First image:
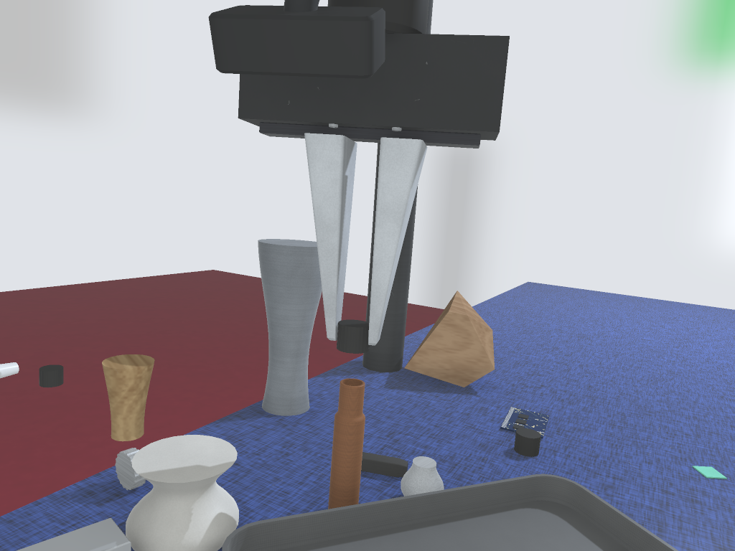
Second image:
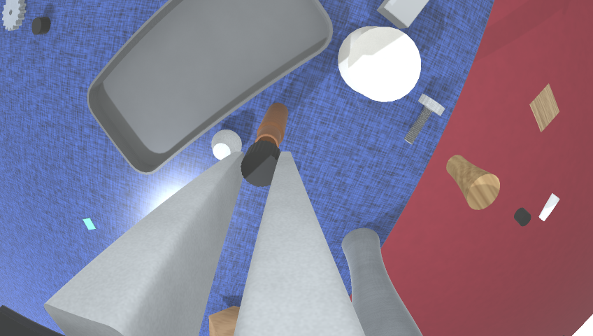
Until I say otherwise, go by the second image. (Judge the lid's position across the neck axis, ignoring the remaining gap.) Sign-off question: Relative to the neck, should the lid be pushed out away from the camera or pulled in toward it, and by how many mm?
Out away from the camera, 1.3 mm
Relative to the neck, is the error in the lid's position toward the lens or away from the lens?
Toward the lens
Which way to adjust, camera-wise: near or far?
Far.
